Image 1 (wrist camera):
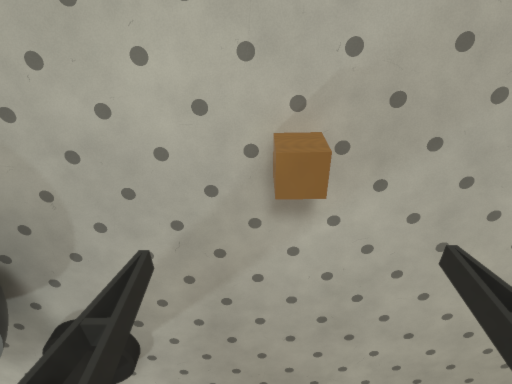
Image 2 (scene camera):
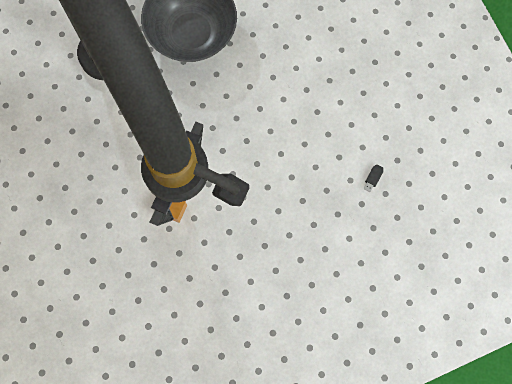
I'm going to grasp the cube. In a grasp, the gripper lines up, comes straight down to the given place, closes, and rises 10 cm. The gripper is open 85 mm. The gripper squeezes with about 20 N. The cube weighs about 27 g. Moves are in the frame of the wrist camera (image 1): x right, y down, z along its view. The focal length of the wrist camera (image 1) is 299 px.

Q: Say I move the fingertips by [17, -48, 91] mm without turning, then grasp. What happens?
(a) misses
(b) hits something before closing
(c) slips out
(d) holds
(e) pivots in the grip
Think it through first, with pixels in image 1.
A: Open fingertips: [233, 145] and [375, 142]
Their height above the table: 17 mm
Way in: clear.
The fingers overlap it by 14 mm from their tips.
Width at the pads: 30 mm
Once gripped, the pads press on it head-on.
Weight: about 27 g
Center of mass: [299, 164], 15 mm horizontally from the middle of where it's gripped
The pads can hold that.
Answer: d
